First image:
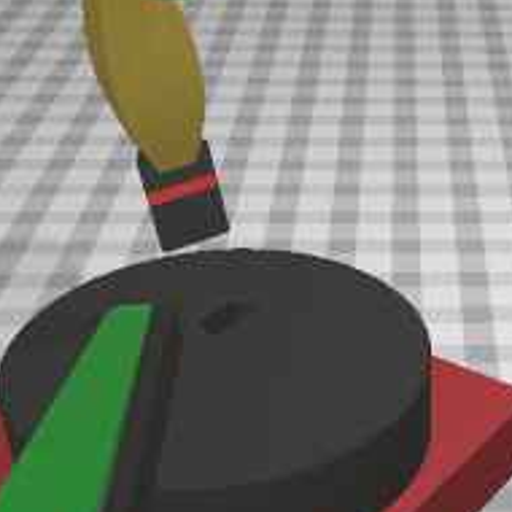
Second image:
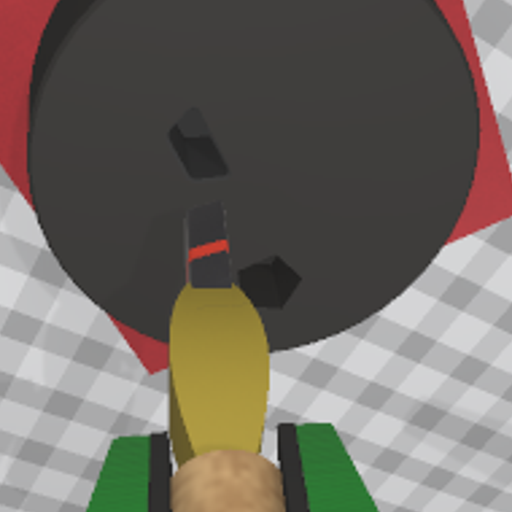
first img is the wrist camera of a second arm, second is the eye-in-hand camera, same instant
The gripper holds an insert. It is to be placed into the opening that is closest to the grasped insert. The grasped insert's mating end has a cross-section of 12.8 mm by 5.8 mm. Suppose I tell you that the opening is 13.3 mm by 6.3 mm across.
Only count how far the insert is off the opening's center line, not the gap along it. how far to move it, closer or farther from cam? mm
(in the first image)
farther, 1 mm

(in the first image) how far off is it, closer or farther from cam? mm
closer, 1 mm

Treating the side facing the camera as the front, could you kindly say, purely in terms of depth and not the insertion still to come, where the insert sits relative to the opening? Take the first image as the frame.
In front of it

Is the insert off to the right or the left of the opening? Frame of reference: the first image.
It's off to the left.

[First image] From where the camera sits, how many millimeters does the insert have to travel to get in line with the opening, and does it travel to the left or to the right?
4 mm, to the right

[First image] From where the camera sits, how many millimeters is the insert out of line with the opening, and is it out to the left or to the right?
4 mm, to the left

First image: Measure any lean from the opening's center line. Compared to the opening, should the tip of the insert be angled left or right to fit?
Left.

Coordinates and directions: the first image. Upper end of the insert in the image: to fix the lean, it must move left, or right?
right

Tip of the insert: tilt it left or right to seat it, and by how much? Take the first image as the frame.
Left by 7.0°

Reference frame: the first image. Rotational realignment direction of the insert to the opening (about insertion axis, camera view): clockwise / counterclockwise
counterclockwise
